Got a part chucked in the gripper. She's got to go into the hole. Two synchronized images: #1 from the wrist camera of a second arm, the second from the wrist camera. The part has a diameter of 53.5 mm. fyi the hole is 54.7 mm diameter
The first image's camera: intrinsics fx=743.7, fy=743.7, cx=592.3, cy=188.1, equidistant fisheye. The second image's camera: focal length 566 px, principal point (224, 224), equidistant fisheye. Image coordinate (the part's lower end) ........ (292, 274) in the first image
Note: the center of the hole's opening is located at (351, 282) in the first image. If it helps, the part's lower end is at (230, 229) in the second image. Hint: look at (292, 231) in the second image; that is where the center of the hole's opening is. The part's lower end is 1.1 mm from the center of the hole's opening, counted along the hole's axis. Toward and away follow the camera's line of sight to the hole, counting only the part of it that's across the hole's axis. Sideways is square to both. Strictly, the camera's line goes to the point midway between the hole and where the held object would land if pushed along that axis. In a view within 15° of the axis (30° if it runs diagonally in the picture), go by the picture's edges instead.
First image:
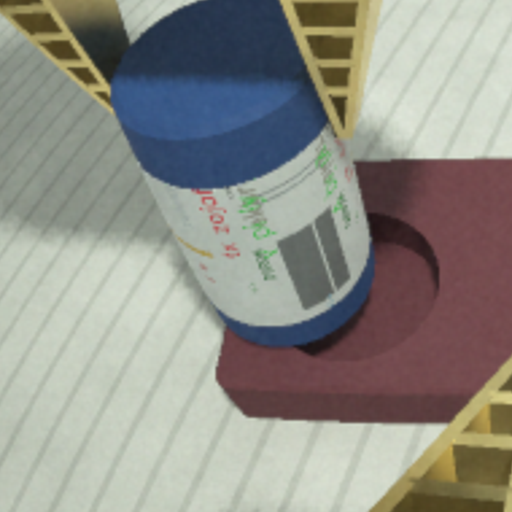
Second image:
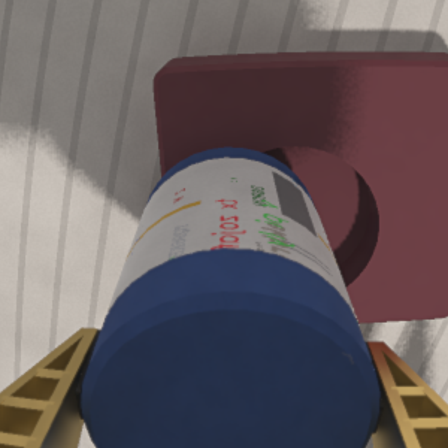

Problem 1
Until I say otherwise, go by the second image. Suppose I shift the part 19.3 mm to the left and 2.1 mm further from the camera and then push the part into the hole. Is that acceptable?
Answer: No. That move goes the wrong way. Move the part 19.3 mm to the right and 2.1 mm further from the camera. Then push it straight in.

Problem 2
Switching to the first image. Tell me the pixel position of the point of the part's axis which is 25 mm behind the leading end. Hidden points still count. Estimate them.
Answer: (272, 223)

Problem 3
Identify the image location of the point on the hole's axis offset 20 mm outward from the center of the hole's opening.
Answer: (337, 242)

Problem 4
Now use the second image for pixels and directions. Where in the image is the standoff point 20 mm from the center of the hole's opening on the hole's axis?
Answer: (297, 261)

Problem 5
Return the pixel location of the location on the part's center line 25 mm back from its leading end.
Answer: (230, 267)

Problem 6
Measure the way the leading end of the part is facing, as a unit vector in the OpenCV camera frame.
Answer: [0.01, -0.39, 0.92]

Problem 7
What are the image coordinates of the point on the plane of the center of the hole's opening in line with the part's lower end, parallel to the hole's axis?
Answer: (230, 228)

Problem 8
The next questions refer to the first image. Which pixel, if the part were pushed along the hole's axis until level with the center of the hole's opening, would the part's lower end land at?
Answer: (293, 276)

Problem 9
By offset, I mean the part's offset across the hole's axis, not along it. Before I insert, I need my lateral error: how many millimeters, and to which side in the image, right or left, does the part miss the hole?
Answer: 16.1 mm, left

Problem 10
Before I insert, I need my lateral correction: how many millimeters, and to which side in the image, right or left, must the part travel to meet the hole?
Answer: 16.1 mm, right
